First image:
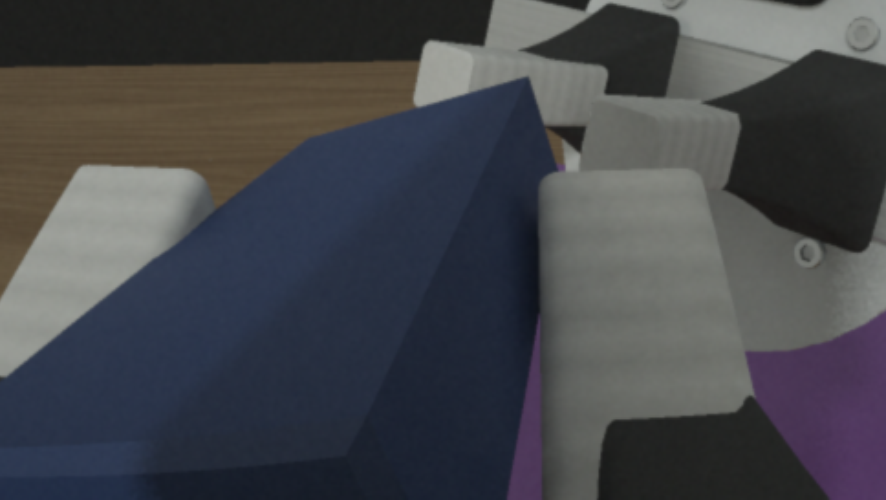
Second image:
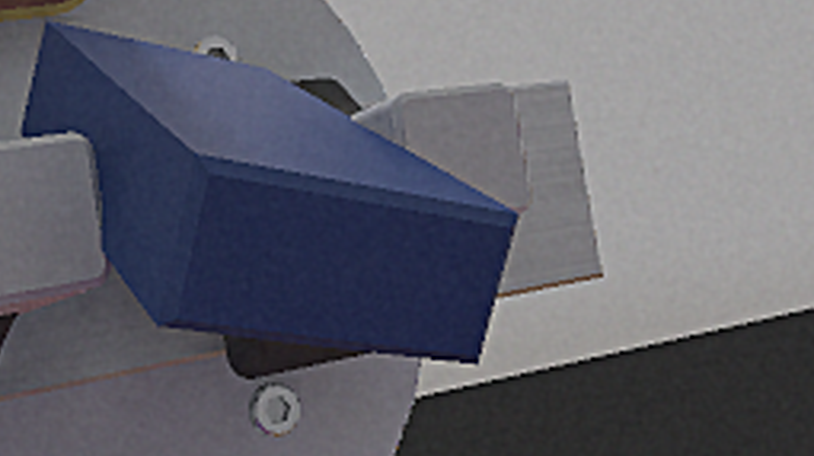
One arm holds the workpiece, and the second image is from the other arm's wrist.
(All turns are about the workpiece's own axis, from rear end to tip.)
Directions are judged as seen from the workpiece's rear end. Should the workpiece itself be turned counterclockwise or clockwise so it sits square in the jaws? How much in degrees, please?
Clockwise, 16°
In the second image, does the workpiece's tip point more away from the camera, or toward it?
Toward
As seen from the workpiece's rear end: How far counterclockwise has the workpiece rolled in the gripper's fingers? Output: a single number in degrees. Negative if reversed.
16
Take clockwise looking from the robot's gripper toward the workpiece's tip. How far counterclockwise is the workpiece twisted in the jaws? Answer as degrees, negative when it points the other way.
16
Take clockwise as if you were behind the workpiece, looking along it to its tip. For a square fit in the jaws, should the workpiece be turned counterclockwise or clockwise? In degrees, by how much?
Clockwise, 16°
